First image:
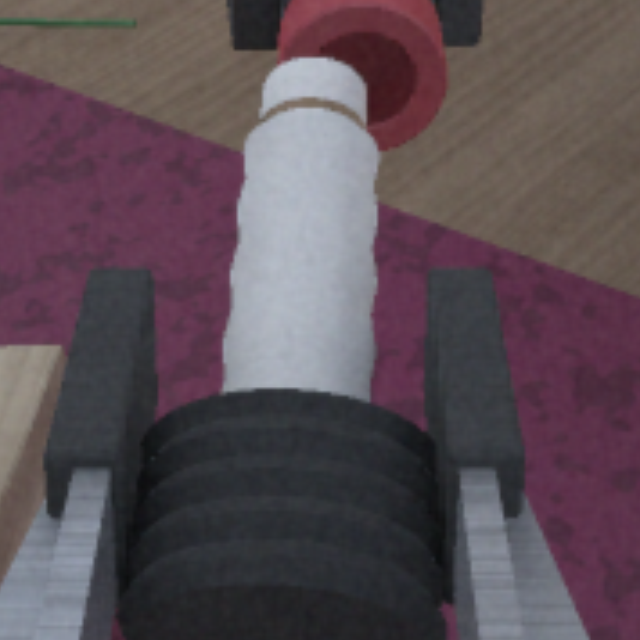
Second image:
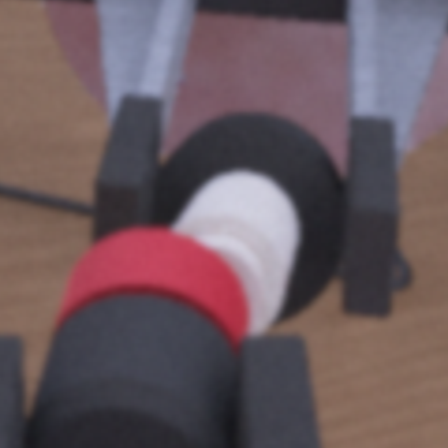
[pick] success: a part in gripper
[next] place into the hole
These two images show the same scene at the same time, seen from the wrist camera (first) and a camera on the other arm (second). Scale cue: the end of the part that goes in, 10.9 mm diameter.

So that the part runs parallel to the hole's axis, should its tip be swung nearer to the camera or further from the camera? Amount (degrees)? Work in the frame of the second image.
21° further

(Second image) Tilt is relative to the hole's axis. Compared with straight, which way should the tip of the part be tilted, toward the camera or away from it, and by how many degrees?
Away from the camera, 21°
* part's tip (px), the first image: (315, 89)
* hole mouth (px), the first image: (362, 80)
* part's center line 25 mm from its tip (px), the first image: (301, 308)
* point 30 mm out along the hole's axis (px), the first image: (373, 255)
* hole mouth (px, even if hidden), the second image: (157, 307)
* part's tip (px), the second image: (210, 298)
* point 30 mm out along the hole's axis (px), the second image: (187, 153)
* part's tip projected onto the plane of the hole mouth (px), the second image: (208, 311)
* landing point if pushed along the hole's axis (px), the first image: (315, 79)
